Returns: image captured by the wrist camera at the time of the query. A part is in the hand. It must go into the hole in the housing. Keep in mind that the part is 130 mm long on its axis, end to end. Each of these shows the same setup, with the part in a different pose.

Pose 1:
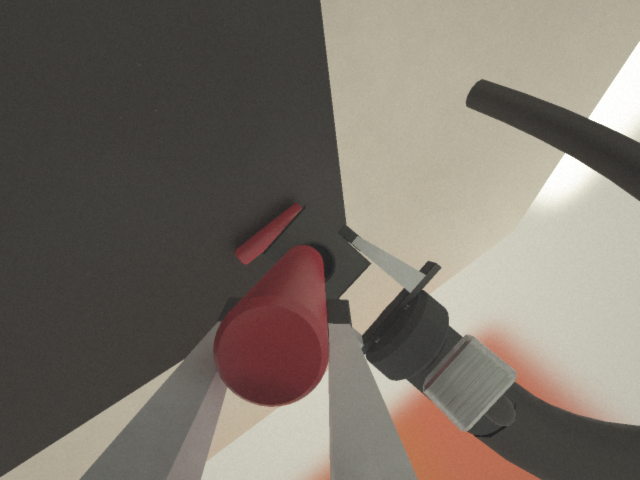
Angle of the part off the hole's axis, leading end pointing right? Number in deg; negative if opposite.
0.0
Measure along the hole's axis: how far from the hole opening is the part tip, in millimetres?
Unclear when looking along the axis: about 2 to 23 mm. A side view would settle it.

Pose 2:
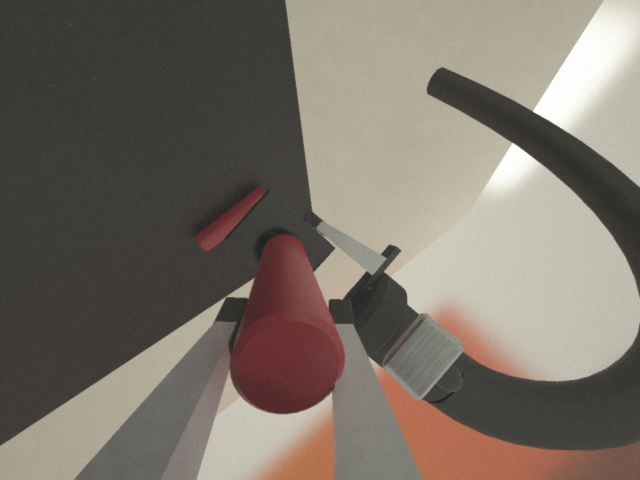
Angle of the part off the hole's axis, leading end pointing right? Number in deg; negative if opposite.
-1.1
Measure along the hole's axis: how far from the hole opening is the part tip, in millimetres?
Unclear when looking along the axis: about 3 to 24 mm. A side view would settle it.

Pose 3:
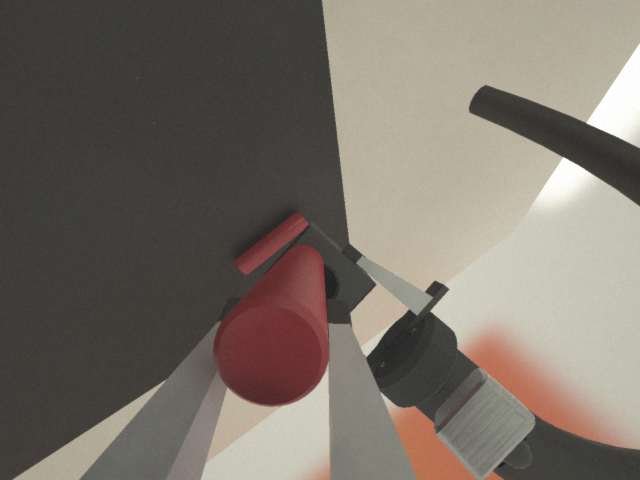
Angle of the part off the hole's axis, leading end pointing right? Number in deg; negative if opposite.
0.0
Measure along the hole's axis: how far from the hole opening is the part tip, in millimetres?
Unclear when looking along the axis: about 0 to 15 mm. A side view would settle it.

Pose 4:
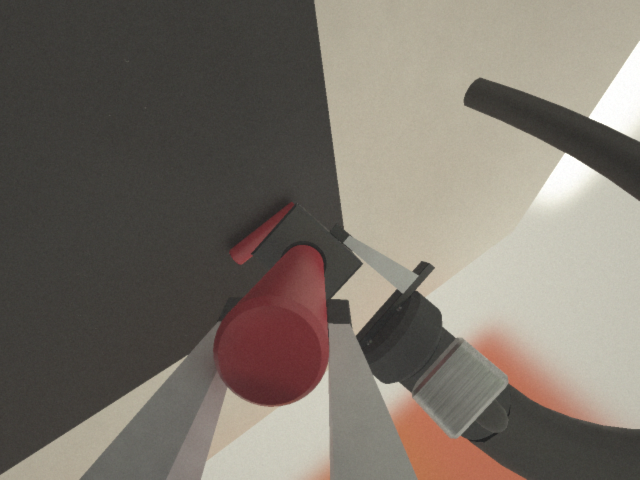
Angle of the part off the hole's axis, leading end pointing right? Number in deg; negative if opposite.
0.0
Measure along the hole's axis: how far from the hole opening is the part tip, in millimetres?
Unclear when looking along the axis: about 0 to 18 mm. A side view would settle it.

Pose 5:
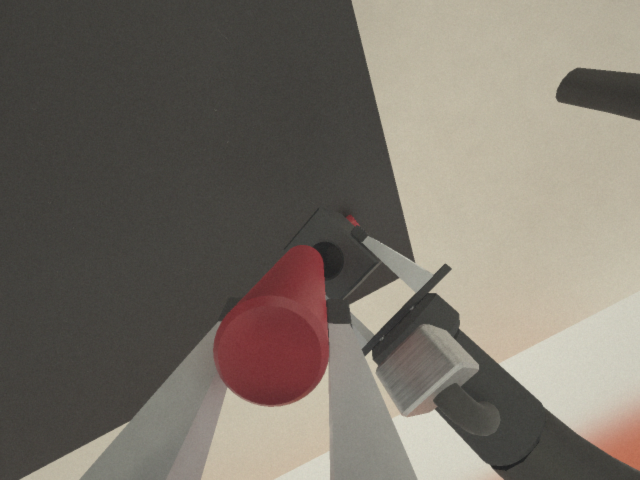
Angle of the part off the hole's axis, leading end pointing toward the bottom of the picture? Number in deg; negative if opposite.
-9.1
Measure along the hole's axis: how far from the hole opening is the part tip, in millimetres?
Unclear from this far: about 26 to 50 mm. A closer look would help.

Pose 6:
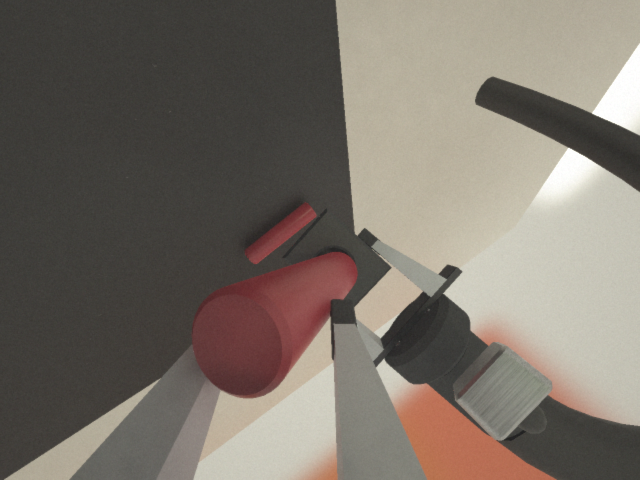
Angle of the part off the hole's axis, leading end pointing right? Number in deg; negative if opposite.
15.3
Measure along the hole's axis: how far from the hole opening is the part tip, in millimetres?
Unclear when looking along the axis: about 4 to 26 mm. A side view would settle it.

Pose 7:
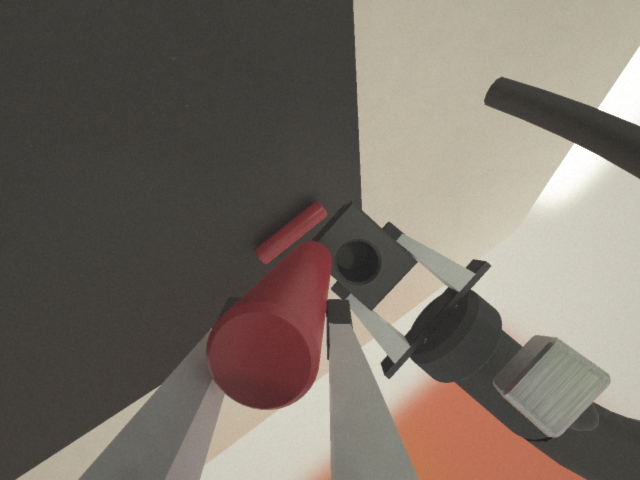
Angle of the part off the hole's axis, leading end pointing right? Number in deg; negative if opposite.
4.0
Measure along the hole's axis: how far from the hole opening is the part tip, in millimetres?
Unclear when looking along the axis: about 0 to 17 mm. A side view would settle it.
